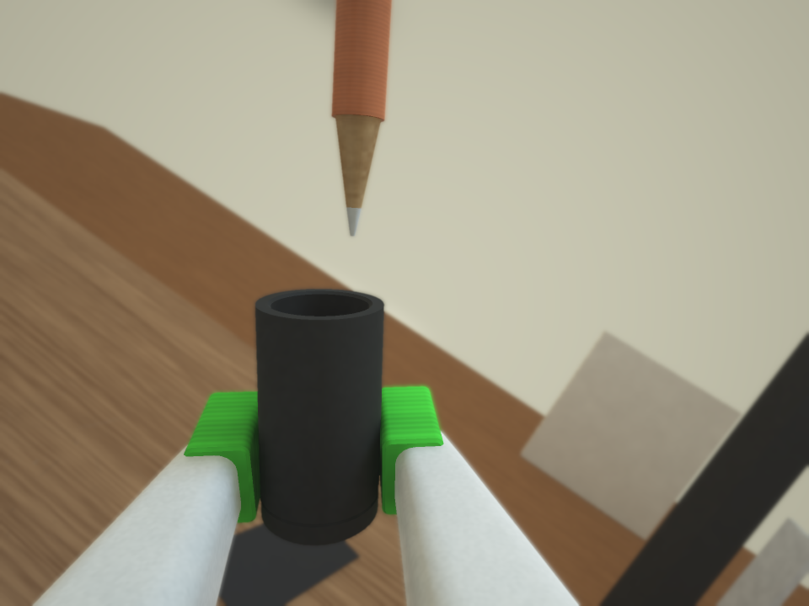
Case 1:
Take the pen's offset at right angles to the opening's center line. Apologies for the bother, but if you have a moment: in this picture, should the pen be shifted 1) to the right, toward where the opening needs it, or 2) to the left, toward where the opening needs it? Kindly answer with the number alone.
2
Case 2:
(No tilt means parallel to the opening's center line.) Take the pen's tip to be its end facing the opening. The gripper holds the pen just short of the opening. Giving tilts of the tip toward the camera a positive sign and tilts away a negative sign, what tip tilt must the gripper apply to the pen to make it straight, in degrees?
-3°
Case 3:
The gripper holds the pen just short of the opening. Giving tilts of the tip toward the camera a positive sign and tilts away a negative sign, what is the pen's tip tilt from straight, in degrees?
+3°
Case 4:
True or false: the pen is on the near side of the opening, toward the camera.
False
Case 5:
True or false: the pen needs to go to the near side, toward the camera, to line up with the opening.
True
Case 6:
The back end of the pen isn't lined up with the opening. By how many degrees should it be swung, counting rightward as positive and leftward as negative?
-2°
